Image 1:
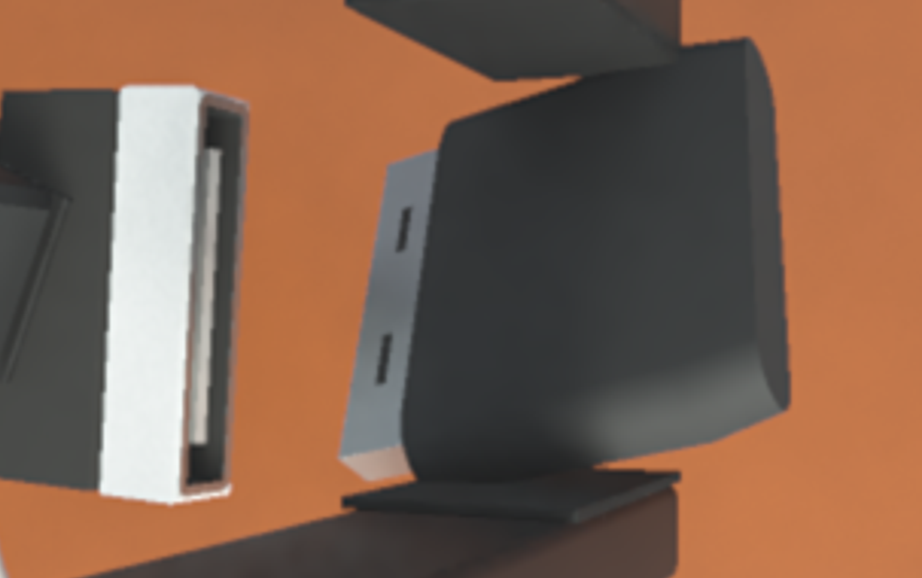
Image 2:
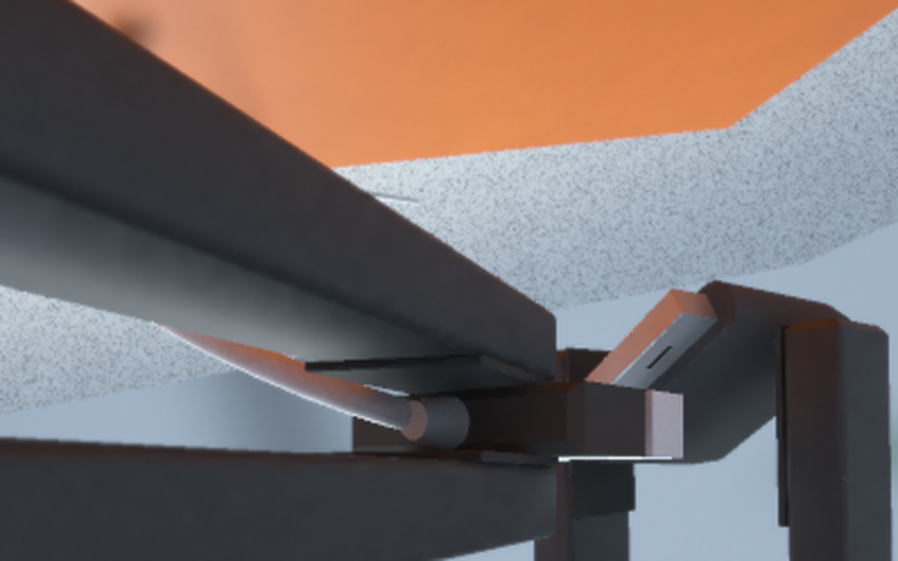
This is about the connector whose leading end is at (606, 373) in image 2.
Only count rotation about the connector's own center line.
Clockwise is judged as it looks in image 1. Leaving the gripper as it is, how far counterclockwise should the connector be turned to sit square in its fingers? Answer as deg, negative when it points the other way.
+31
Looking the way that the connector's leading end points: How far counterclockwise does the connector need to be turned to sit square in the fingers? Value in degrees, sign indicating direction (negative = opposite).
+31
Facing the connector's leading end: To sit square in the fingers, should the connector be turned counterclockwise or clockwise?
clockwise
